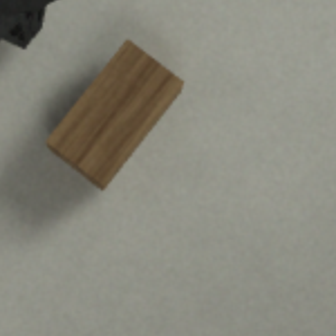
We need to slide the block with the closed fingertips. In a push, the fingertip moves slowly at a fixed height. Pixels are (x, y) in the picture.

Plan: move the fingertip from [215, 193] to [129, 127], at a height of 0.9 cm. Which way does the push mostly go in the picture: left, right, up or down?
left

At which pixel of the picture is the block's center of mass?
[115, 115]

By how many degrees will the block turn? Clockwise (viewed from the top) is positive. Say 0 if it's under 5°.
0
